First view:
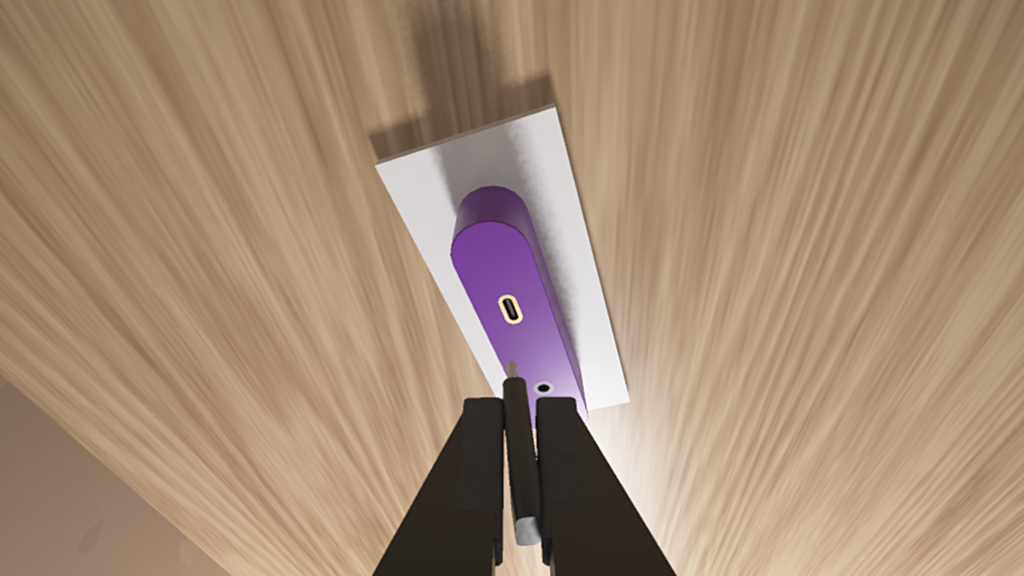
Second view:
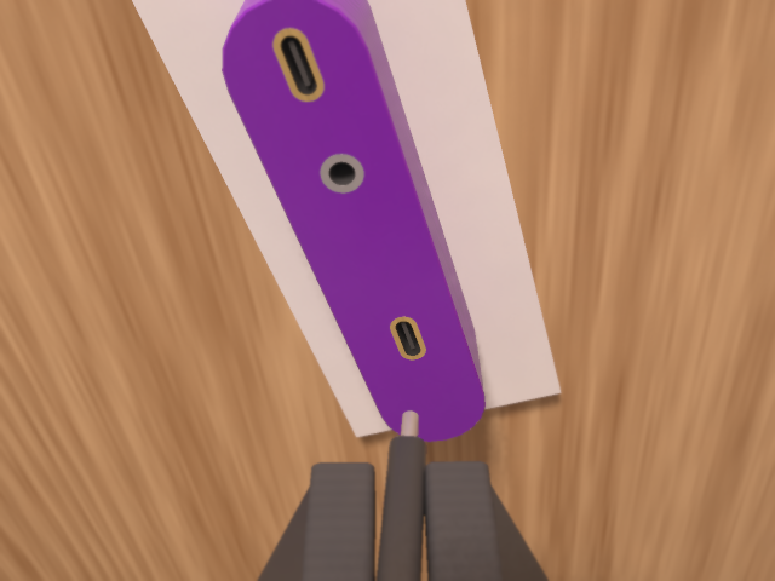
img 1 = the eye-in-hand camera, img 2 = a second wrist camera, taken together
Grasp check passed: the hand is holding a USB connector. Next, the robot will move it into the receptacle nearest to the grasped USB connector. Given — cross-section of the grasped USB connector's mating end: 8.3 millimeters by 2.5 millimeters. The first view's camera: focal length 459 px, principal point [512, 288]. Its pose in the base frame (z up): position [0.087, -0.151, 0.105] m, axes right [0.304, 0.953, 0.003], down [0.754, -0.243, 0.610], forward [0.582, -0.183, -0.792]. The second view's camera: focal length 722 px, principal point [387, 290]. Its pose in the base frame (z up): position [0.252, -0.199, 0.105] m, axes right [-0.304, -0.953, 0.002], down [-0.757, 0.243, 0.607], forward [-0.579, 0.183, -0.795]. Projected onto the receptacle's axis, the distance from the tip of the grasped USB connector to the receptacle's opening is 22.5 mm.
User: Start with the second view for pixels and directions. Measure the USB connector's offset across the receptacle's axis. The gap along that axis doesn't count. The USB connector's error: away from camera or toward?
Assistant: Toward the camera.

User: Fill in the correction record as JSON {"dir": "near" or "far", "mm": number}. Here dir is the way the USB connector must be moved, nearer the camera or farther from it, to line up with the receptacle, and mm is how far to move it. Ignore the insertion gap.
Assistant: {"dir": "far", "mm": 1.0}

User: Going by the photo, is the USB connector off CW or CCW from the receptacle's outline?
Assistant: It's off 17° CW.

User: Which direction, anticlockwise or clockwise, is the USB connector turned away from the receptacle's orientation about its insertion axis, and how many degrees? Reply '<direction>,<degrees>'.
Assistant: clockwise,17

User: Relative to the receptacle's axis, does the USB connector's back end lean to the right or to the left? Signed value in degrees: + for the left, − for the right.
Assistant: +4
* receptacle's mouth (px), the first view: [510, 309]
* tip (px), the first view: [511, 371]
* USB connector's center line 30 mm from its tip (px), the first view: [524, 487]
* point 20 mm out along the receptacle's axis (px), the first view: [510, 361]
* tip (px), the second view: [410, 428]
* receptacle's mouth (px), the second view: [408, 338]
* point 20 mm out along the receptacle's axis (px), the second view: [411, 420]
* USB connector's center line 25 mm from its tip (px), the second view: [400, 572]
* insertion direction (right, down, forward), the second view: [0.00, -0.61, 0.79]
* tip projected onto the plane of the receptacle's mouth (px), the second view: [407, 334]
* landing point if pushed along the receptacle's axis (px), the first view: [511, 312]
